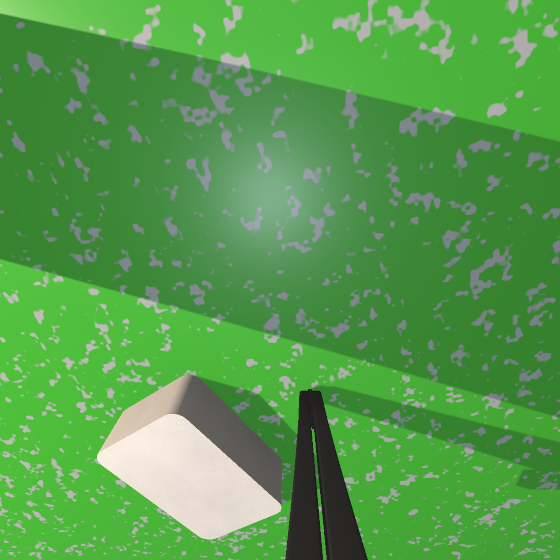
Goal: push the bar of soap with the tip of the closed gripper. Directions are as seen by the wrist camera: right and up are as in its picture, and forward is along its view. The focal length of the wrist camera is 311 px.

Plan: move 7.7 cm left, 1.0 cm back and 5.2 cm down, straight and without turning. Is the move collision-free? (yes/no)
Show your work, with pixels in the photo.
Path of the gripper's tip: (309, 396) to (156, 507)
Height above the table: 0.5 cm to 3.6 cm
After 4.0 cm, a finger hits the bar of soap at (234, 462).
Answer: no

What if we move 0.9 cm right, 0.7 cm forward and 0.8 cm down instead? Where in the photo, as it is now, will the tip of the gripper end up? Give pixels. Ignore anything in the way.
(325, 404)

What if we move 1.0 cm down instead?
(309, 415)

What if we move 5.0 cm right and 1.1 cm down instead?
(404, 416)
